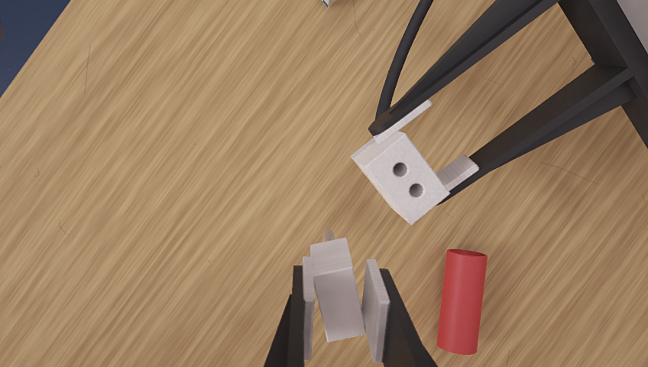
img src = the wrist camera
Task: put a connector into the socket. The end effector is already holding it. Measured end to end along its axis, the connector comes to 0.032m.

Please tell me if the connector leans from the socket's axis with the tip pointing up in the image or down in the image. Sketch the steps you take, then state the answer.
Tip at (331, 247)
30 mm back along its center line: (339, 302)
If it were straight, that would be at (351, 290)
The difference has a component of 12.1 px down in the image
At about 4.27 px/mm, that's 12.1 / 4.27 = 2.8 mm
Its back end leans asin(2.8 / 30) = 5° that way, so its tip points up in the image
=> up
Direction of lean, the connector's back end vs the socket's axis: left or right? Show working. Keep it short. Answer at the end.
Tip at (331, 247)
30 mm back along its center line: (339, 302)
If it were straight, that would be at (351, 290)
The difference has a component of 11.5 px left
At about 4.48 px/mm, that's 11.5 / 4.48 = 2.6 mm
Its back end leans asin(2.6 / 30) = 5° that way, so its tip points right
=> left
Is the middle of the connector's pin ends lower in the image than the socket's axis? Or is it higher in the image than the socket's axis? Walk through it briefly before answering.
Tip at (331, 247), socket at (408, 180)
Gap along the axis ≈ 4.8 mm
Pushed straight in, it lands at (328, 242)
Its miss has a component of 59.4 px down in the image
Scale that way ≈ 3.37 px/mm
Offset = 59.4 / 3.37 = 17.6 mm
=> lower
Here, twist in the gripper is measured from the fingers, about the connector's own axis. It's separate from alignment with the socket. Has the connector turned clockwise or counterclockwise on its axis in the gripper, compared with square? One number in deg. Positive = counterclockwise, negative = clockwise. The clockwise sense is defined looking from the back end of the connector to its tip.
15
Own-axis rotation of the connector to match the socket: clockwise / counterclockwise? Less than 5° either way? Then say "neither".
counterclockwise
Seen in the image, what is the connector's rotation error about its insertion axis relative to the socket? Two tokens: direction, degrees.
clockwise 26
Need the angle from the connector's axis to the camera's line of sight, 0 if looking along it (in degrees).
24°
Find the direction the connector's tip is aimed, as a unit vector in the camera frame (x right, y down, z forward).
[-0.05, -0.28, 0.96]
